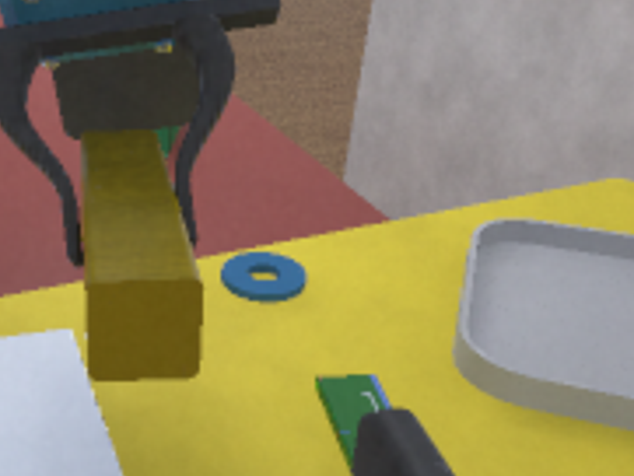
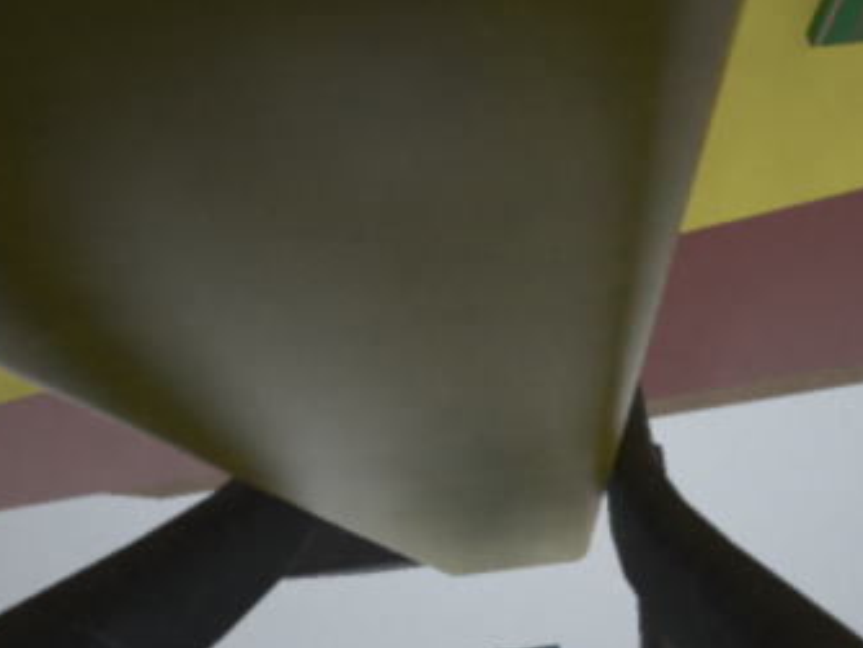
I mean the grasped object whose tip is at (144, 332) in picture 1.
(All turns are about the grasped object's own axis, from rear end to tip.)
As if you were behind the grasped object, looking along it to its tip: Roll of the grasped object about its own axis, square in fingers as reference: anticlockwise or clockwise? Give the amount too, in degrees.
7° anticlockwise
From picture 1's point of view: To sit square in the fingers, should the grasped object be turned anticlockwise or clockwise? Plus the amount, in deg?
7° anticlockwise
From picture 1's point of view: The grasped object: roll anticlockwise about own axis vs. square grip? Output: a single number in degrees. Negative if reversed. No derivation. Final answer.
-7
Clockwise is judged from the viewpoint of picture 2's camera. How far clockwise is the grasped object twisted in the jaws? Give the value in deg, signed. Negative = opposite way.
-7
